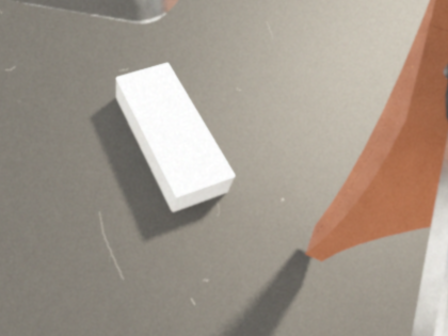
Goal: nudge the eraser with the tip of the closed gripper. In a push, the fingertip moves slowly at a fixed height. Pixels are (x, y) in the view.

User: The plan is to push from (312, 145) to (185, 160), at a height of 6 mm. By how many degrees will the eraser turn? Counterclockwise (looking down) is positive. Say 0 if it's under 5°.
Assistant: -26
